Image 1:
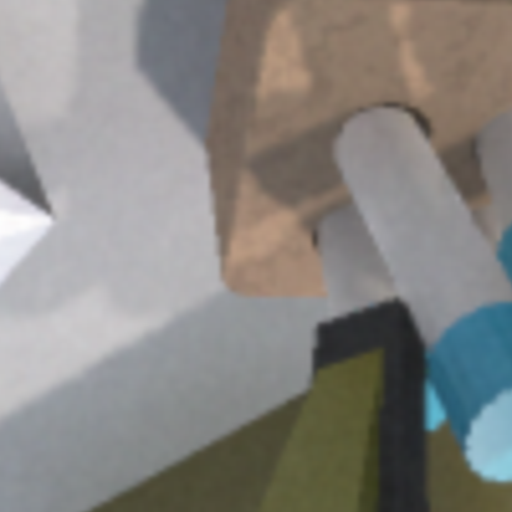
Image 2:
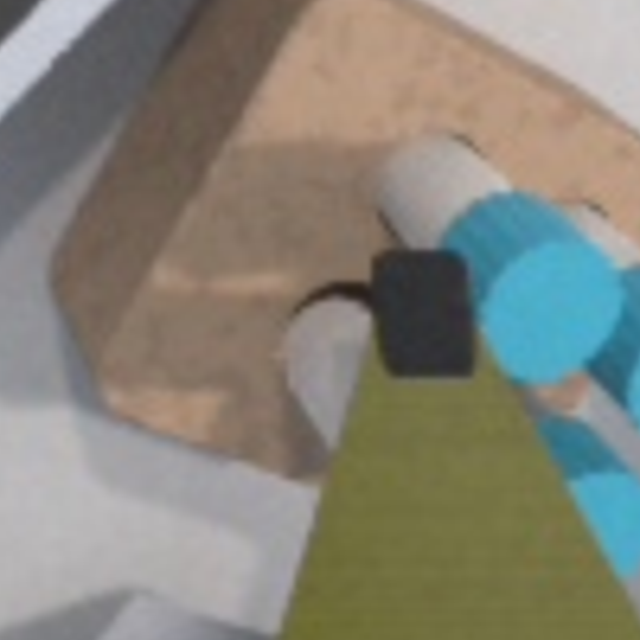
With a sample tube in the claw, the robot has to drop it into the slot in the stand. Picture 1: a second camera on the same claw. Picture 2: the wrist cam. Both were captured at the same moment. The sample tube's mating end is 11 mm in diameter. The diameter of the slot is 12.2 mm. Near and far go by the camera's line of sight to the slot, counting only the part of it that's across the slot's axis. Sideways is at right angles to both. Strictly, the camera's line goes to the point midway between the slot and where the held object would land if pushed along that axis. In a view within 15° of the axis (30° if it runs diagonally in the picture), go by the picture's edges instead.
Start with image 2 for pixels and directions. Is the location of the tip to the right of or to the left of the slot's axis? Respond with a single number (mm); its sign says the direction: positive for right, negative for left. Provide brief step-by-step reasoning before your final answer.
Tip at (330, 348), slot at (340, 333)
Gap along the axis ≈ 1.2 mm
Pushed straight in, it lands at (327, 342)
Its miss has a component of 16.1 px left
Scale that way ≈ 9.74 px/mm
Offset = 16.1 / 9.74 = 1.7 mm
Answer: -1.7
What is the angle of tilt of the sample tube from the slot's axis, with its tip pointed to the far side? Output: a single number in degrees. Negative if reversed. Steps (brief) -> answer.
If it were straight, the sample tube would be seen about 34° from end-on
It's seen about 22° from end-on
Its tail end leans 34 - 22 = 12° to the near side, so its tip points to the far side
Answer: 12
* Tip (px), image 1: (375, 140)
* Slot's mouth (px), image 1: (384, 138)
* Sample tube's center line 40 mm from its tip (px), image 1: (491, 356)
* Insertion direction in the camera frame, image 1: [-0.18, -0.70, 0.69]
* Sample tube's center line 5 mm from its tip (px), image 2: (341, 363)
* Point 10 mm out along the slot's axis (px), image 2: (374, 379)
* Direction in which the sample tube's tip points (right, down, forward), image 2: [-0.21, -0.25, 0.94]
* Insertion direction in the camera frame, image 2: [-0.32, -0.41, 0.85]
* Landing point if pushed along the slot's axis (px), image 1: (373, 134)
